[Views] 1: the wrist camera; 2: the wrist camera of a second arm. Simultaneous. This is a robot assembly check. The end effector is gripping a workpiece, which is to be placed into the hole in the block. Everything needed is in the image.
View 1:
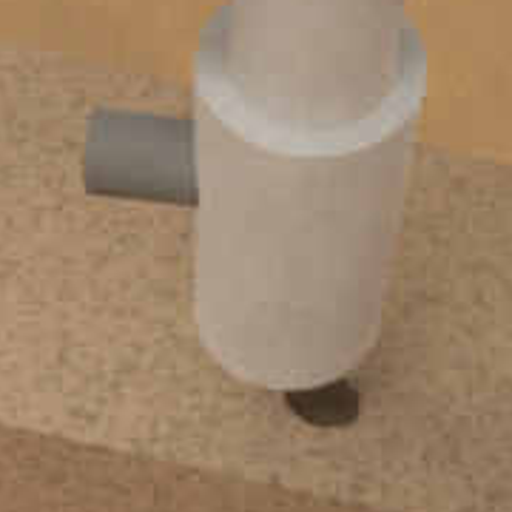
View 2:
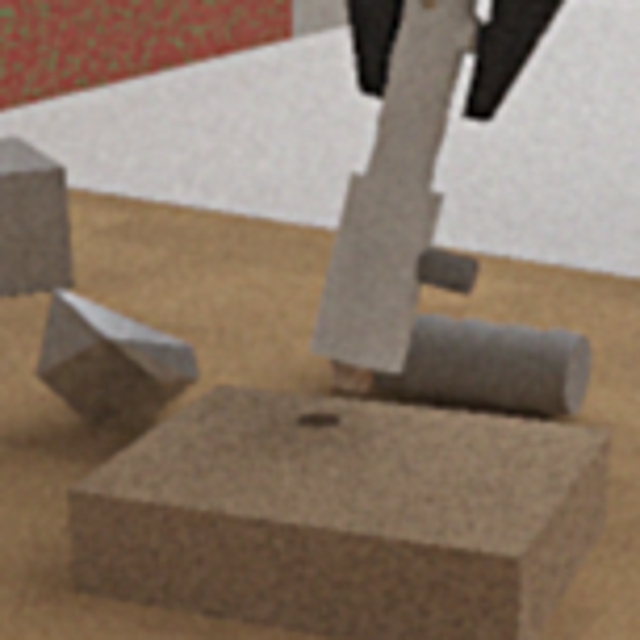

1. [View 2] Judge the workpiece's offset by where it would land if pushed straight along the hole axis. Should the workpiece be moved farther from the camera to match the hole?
Yes
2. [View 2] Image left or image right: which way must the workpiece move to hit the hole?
Image left
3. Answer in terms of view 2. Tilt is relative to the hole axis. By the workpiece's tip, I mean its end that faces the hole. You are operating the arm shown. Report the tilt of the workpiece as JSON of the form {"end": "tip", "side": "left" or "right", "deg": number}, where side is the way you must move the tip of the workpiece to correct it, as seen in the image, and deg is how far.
{"end": "tip", "side": "right", "deg": 14}
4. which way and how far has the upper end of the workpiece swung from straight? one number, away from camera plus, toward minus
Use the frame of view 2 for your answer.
+10°
